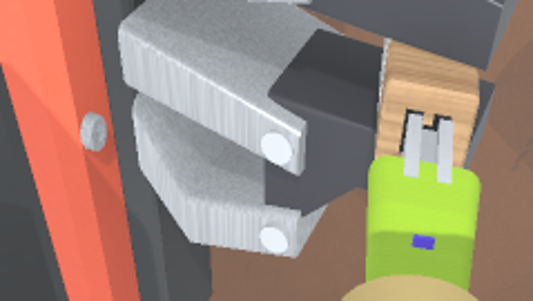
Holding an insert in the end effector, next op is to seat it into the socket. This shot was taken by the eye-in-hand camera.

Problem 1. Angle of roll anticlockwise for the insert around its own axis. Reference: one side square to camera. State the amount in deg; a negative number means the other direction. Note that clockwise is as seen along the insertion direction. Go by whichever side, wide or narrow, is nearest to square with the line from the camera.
-6.5
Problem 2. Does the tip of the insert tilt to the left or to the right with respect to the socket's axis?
Right
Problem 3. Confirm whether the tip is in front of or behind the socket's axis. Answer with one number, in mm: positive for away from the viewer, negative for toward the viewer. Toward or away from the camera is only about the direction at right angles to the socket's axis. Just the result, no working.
-4.2
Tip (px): (427, 137)
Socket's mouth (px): (425, 135)
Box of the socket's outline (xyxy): [400, 111, 450, 158]
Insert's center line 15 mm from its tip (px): (421, 219)
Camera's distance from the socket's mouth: 10.4 cm
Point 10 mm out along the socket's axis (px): (424, 183)
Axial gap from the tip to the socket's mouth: 7.8 mm
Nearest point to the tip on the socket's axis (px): (424, 172)
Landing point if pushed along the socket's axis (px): (427, 100)
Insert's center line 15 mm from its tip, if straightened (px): (427, 220)
